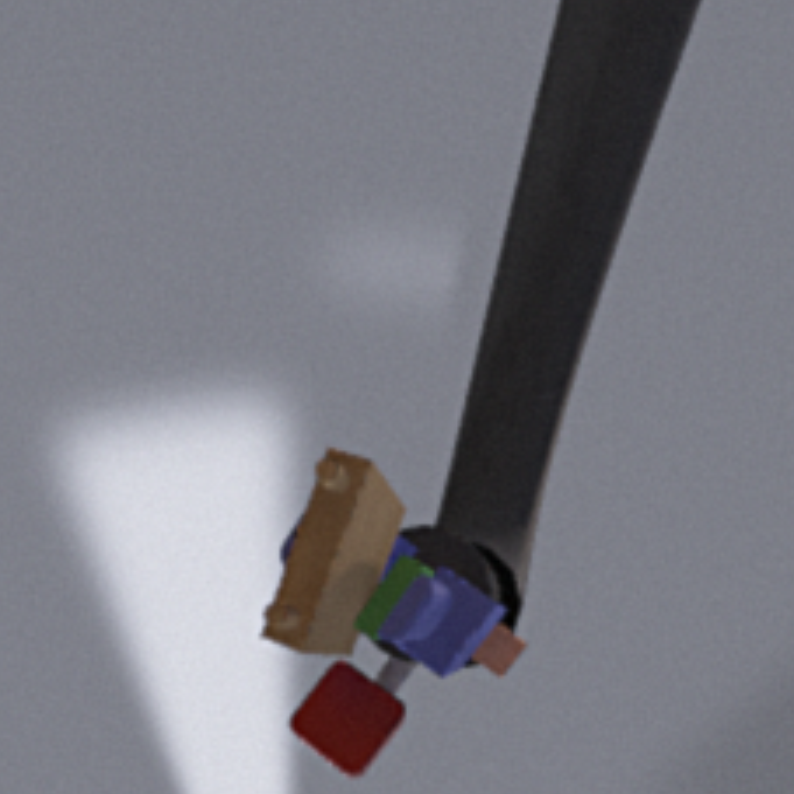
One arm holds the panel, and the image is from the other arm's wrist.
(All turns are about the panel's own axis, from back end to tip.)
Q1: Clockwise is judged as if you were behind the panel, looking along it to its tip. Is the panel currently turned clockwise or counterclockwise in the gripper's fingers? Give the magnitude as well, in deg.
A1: 15 deg clockwise
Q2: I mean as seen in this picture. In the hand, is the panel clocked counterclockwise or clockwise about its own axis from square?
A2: counterclockwise
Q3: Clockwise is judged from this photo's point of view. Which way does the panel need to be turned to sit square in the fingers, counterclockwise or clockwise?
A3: clockwise
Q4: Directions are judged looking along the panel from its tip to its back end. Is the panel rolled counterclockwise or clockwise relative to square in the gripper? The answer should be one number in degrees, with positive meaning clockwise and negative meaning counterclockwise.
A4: -15
